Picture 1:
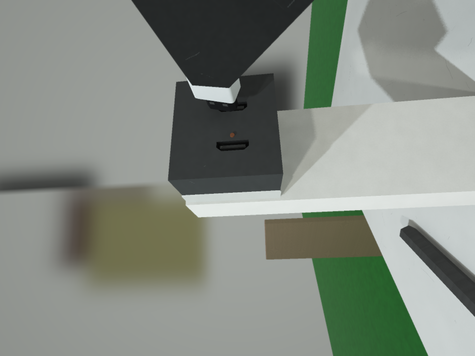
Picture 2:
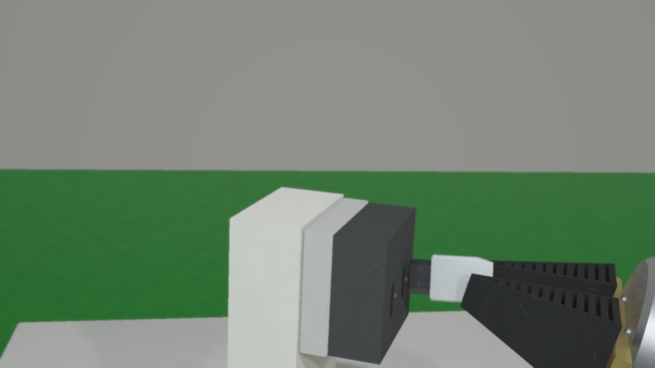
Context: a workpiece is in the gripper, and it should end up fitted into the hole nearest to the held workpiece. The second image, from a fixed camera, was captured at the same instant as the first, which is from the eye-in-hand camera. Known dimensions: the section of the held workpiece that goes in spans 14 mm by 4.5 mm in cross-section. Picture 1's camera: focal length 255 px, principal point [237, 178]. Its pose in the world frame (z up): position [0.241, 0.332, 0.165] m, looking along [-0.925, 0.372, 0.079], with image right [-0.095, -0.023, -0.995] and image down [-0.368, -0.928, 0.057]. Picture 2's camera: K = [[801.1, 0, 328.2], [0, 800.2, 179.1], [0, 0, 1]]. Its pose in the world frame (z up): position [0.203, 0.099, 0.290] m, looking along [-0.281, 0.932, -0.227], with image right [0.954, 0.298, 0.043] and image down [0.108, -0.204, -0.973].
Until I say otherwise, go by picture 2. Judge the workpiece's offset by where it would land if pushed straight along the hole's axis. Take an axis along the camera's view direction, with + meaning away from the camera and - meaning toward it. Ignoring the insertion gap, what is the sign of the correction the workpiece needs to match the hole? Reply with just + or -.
+
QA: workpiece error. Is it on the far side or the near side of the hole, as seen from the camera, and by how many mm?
Near side, 2.9 mm
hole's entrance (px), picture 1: [231, 106]
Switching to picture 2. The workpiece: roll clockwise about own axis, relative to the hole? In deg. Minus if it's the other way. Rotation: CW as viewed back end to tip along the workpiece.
19
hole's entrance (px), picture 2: [403, 283]
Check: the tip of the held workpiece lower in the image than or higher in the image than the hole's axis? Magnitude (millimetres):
higher, 3.2 mm
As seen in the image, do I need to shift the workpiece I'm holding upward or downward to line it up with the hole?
downward
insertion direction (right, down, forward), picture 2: [-0.95, -0.11, 0.28]
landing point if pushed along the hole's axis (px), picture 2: [402, 275]
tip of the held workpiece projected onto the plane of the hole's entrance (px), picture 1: [223, 110]
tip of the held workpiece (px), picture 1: [222, 106]
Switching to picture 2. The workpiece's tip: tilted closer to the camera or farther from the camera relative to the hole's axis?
closer
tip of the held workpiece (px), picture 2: [409, 276]
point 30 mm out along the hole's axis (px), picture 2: [476, 293]
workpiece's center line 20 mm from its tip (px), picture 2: [459, 279]
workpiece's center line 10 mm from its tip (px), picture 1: [217, 90]
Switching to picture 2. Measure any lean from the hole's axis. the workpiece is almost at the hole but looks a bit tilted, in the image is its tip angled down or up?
its tip is angled down.
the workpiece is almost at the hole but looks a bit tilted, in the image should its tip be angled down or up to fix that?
its tip should be angled up.
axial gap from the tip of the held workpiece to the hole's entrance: 2.8 mm
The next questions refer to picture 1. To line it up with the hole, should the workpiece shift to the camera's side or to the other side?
the other side
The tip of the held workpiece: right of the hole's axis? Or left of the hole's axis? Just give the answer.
left
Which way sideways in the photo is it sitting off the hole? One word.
left
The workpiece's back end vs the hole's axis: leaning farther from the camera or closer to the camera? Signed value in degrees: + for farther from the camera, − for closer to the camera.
4
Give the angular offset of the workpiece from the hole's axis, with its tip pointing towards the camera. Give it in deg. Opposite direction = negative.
4
